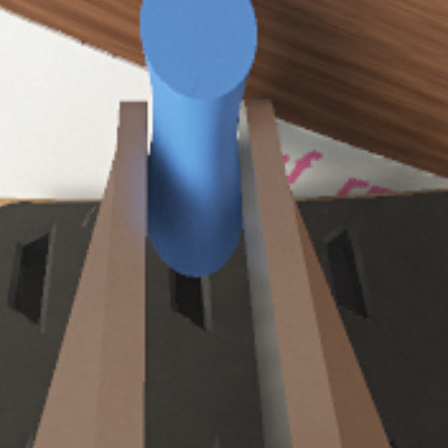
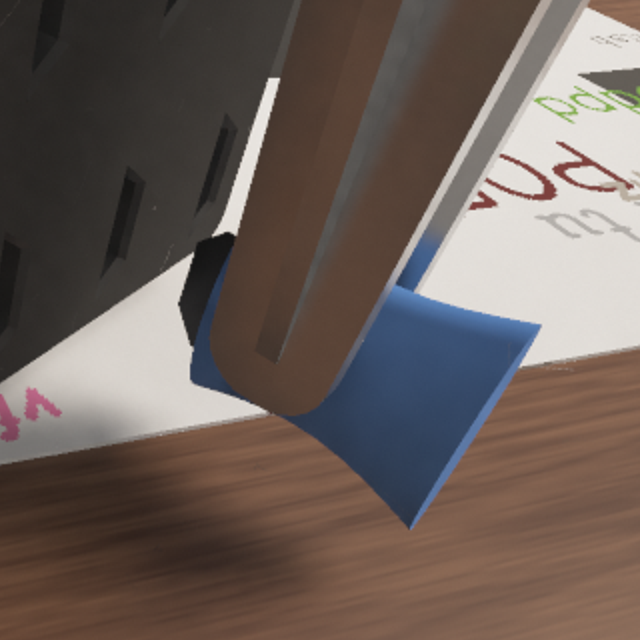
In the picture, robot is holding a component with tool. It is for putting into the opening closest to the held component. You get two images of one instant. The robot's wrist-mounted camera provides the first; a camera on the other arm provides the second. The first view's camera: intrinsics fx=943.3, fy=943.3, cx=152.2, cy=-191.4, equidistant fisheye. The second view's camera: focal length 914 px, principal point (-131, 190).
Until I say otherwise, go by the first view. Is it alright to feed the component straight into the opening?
Yes. It's lined up and straight, so push it straight in.
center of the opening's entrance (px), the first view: (189, 275)
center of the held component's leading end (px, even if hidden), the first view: (191, 224)
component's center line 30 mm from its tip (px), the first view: (196, 72)
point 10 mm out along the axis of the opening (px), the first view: (190, 234)
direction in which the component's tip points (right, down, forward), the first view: [0.00, 0.94, 0.34]
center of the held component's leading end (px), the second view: (191, 270)
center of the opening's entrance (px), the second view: (122, 229)
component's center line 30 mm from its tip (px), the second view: (399, 392)
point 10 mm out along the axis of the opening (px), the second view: (179, 262)
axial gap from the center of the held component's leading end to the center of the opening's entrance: 12 mm
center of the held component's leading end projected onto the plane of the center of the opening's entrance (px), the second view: (122, 230)
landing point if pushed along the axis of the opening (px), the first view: (189, 275)
